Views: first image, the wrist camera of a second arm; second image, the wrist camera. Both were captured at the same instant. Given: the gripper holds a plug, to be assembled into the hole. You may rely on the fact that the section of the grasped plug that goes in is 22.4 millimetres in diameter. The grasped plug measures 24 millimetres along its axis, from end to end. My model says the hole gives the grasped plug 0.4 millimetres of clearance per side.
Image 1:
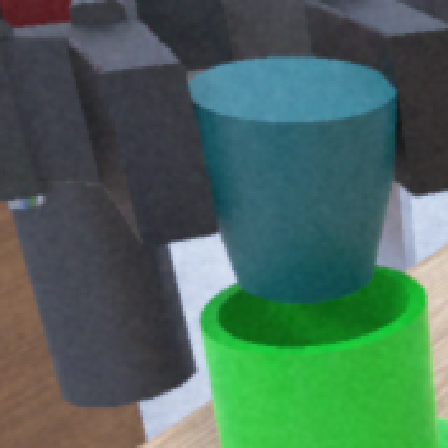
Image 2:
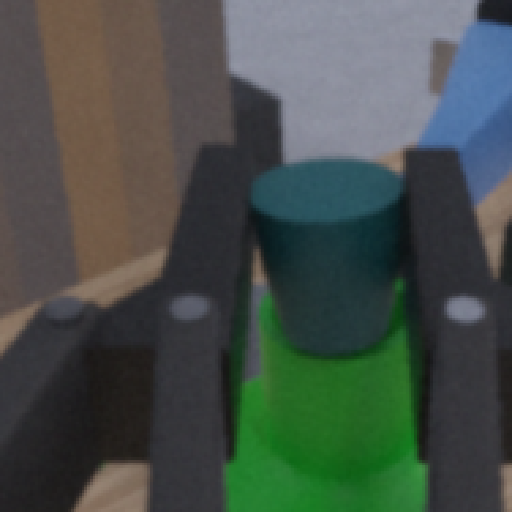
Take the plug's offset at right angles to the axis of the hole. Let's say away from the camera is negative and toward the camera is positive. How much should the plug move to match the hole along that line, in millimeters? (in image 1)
+7 mm
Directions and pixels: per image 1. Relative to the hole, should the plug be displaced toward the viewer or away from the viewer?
Toward the viewer
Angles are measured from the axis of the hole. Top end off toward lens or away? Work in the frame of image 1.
toward
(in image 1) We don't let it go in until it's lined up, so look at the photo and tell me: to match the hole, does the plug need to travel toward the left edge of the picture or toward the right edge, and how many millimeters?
Toward the right edge, 1 mm
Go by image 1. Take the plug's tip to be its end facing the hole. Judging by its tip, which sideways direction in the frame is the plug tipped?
Left
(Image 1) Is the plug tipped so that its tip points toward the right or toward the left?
Its tip points toward the left.
